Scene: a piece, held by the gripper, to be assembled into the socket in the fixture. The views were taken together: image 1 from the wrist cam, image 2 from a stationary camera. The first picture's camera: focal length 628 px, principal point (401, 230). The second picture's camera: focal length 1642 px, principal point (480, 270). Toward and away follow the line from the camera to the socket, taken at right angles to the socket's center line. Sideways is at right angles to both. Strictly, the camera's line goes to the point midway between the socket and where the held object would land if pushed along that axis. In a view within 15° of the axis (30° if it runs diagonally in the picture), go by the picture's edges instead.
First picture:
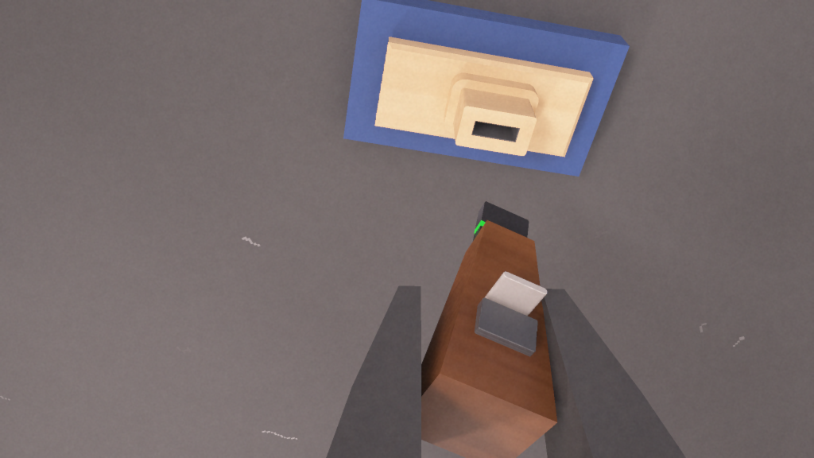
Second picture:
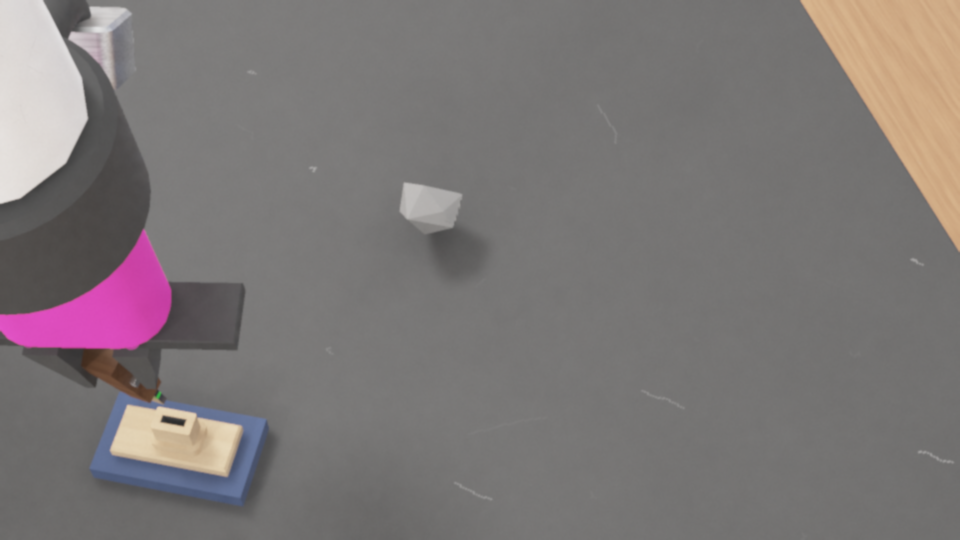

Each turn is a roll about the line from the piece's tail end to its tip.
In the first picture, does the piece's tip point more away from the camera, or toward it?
away
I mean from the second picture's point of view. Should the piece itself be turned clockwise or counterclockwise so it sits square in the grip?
counterclockwise
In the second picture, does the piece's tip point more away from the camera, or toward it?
away
